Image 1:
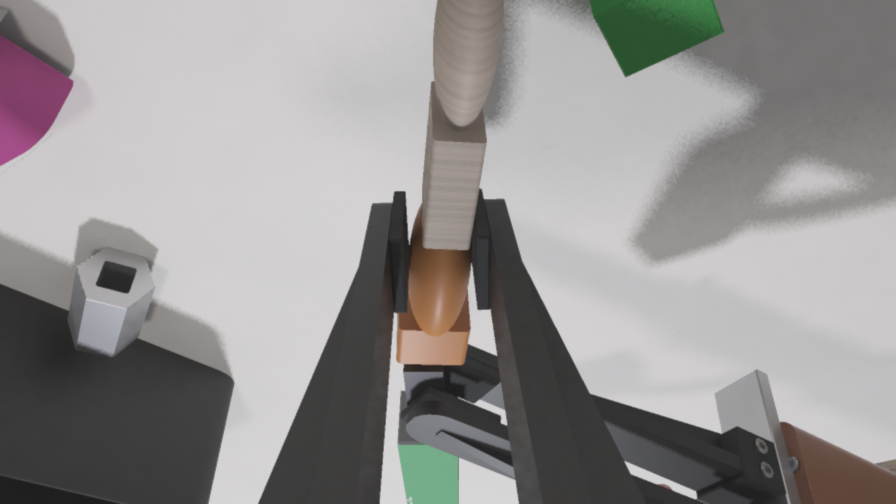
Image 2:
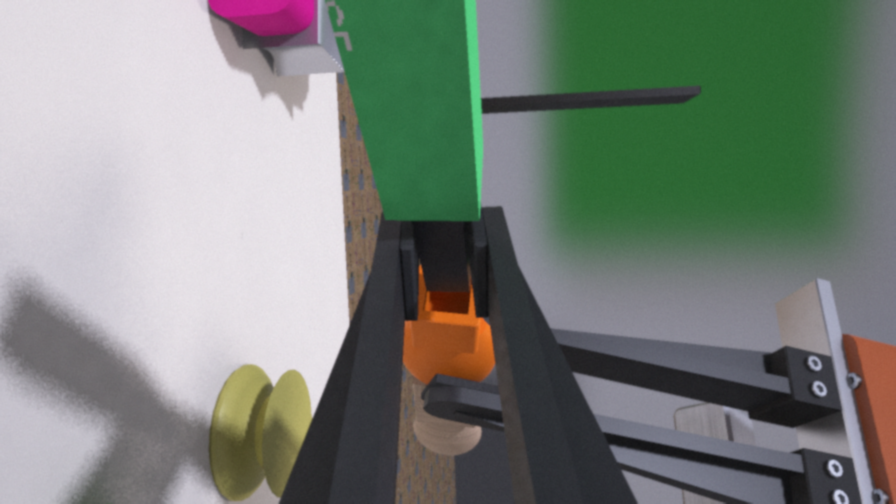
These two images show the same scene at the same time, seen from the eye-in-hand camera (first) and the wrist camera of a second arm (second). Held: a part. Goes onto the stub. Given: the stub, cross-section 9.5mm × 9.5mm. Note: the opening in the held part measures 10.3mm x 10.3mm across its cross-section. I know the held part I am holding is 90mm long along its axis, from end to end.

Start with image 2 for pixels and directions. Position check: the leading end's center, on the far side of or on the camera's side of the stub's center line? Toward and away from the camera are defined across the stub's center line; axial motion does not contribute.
camera's side

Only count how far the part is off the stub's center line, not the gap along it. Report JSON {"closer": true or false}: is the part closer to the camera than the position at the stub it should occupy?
{"closer": true}

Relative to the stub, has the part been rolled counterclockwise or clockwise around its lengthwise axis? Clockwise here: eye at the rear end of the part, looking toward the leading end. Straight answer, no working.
counterclockwise

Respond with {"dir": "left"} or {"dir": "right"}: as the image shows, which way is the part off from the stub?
{"dir": "left"}

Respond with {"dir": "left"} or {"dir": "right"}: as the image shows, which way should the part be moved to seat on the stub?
{"dir": "right"}

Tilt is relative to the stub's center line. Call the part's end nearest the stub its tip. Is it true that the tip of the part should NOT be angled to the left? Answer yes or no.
no

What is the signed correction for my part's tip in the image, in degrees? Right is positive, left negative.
-5°

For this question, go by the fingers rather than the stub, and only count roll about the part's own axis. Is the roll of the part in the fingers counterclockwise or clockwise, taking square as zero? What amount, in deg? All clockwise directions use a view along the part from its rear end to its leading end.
0°

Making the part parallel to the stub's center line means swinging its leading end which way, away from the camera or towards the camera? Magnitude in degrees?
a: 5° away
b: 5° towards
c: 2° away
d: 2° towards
b

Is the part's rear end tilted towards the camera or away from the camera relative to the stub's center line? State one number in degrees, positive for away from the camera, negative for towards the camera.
-5
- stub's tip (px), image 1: [423, 354]
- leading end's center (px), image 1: [429, 337]
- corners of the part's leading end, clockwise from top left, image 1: [397, 311], [461, 313], [464, 366], [395, 364]
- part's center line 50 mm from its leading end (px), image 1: [450, 169]
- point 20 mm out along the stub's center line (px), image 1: [419, 305]
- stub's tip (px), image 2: [449, 273]
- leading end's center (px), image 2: [448, 293]
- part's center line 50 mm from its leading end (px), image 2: [447, 392]
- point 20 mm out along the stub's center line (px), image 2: [455, 314]
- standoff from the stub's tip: 6.4 mm
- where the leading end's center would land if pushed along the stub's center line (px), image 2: [445, 279]
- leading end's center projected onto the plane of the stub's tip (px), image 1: [430, 352]
